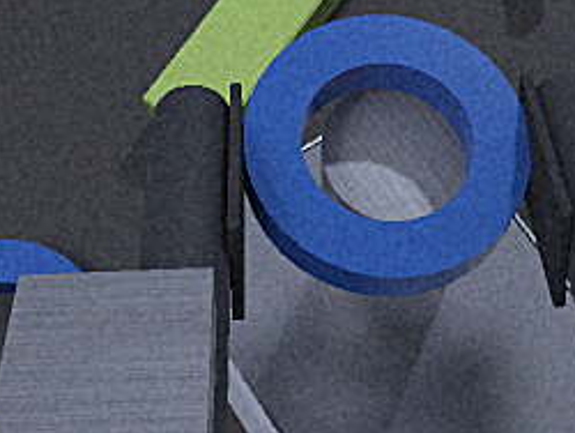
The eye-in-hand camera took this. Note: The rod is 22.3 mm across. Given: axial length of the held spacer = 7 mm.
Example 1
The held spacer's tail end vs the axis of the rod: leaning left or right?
Right

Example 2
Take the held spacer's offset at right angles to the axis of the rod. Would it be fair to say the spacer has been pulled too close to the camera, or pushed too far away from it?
pulled

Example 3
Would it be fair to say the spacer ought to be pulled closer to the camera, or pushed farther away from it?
pushed
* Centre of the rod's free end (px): (400, 148)
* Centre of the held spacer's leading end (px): (381, 163)
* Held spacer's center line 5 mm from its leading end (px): (386, 147)
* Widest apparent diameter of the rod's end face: 159 px
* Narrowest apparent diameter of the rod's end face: 145 px
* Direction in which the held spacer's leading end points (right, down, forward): [-0.09, 0.50, 0.86]
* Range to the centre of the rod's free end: 20.6 cm
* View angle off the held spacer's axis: 26°
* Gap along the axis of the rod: 2.8 mm
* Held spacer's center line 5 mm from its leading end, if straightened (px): (383, 148)
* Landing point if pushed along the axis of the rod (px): (380, 171)
